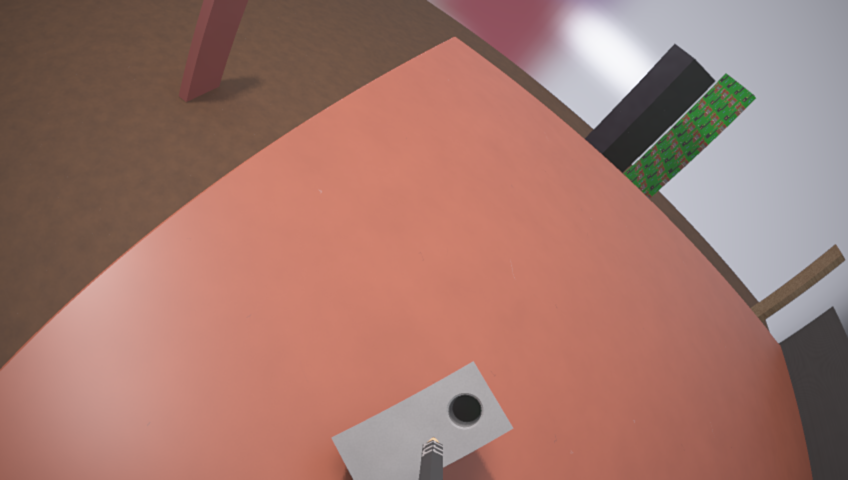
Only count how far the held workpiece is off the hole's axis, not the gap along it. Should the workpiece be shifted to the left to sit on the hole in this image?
No
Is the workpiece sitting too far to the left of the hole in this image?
Yes
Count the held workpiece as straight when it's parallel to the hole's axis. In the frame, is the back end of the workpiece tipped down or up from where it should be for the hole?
down
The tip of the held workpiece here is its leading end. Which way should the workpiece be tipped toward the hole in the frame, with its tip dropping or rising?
dropping
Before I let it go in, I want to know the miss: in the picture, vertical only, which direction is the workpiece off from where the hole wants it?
Down
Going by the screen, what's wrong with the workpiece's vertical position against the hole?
It's low
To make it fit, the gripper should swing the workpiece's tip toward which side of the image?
Right
